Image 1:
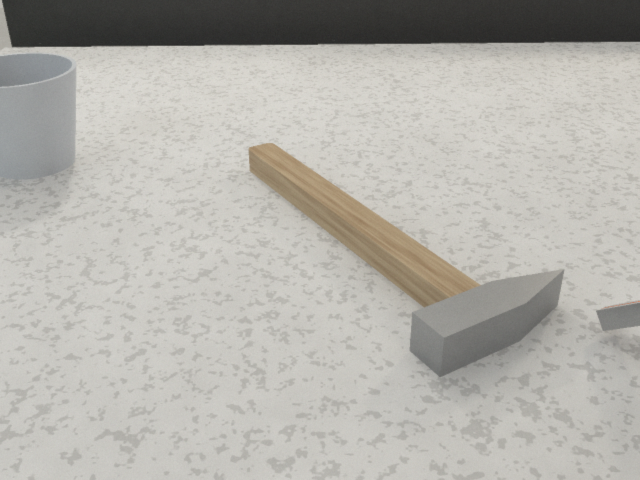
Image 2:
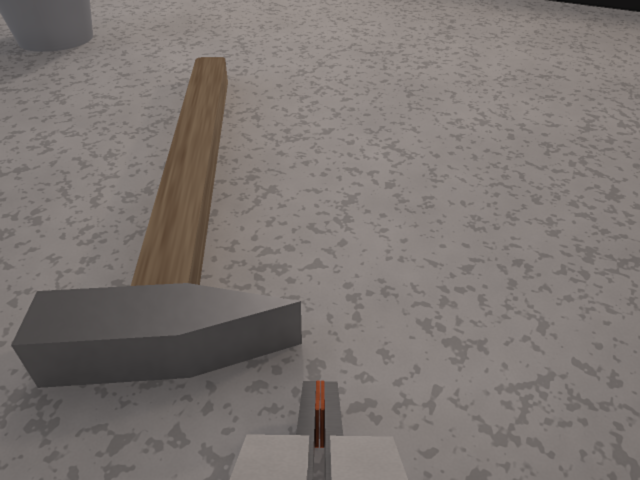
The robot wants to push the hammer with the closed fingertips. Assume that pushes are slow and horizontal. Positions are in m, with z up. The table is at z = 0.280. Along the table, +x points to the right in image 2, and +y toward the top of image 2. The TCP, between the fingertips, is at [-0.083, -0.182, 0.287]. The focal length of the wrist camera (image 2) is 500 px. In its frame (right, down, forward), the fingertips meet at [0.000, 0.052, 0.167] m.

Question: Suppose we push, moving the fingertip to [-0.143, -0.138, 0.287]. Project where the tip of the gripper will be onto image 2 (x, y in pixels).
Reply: [170, 298]

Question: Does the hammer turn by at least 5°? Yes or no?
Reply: Yes

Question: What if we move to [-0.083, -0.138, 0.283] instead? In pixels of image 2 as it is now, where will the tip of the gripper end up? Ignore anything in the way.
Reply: [319, 305]

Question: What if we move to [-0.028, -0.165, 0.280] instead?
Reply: [468, 367]
